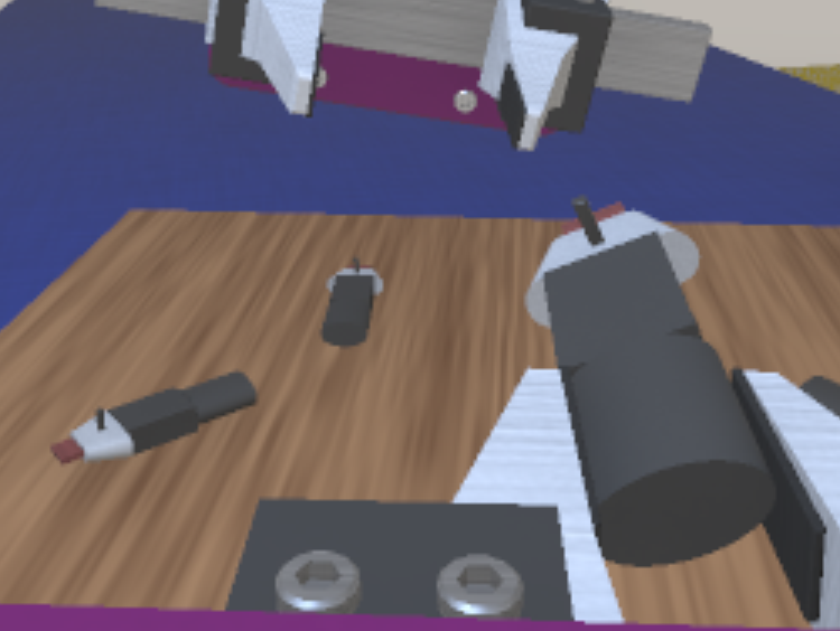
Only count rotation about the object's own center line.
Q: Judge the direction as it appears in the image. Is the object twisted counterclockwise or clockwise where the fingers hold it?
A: Counterclockwise
